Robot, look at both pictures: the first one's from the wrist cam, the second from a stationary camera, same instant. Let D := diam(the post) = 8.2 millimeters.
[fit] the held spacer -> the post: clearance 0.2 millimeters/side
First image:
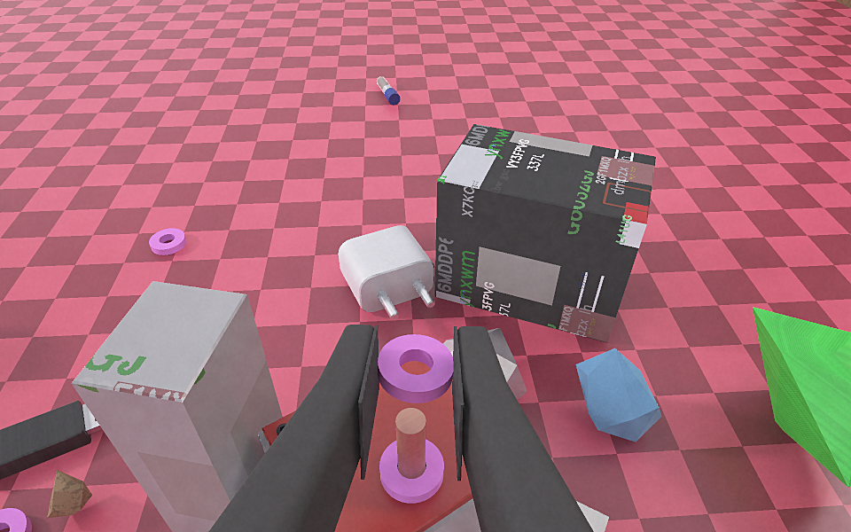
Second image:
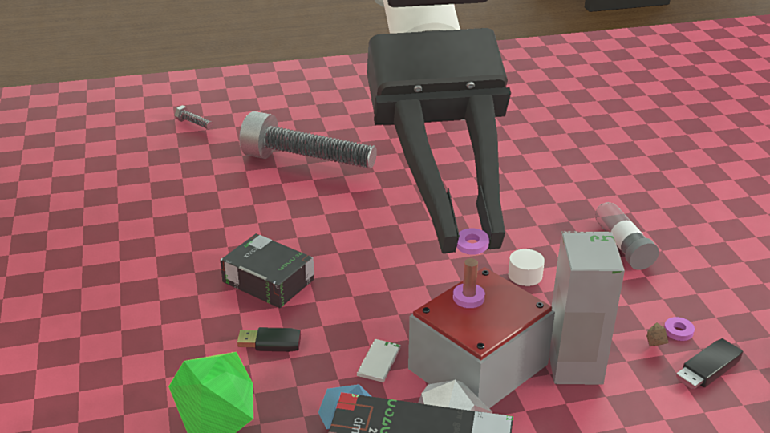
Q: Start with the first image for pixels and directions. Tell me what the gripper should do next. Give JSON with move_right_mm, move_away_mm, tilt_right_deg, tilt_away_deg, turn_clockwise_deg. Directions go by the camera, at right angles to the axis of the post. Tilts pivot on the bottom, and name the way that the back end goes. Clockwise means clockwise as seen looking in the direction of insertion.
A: {"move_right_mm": -1.4, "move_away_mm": -3.4, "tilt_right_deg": -4, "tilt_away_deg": -4, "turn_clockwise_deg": 0}
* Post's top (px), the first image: (410, 420)
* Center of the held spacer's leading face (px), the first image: (415, 373)
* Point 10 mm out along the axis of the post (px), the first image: (410, 398)
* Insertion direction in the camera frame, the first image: [0.00, 0.75, 0.67]
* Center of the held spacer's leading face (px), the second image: (472, 244)
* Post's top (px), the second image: (471, 262)
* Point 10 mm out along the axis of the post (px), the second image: (472, 248)
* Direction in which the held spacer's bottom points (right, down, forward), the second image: [0.05, 0.78, 0.63]
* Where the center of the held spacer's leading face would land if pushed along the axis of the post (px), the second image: (470, 266)
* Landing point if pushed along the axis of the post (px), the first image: (415, 409)
